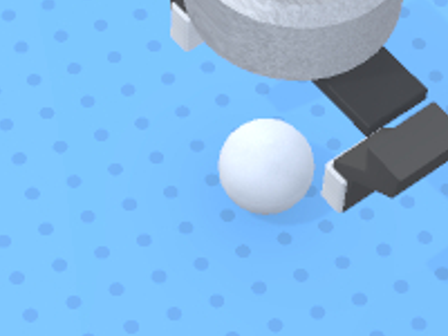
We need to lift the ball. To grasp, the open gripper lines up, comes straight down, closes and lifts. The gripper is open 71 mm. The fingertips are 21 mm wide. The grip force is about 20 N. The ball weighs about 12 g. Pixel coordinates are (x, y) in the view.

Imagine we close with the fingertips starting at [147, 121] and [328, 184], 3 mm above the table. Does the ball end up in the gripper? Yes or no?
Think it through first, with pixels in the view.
Way in: clear.
The fingers overlap it by 31 mm from their tips.
Width at the pads: 33 mm
Once gripped, the pads press on it head-on.
Weight: about 12 g
Center of mass: [266, 166], 9 mm horizontally from the middle of where it's gripped
The pads can hold that.
Answer: Yes
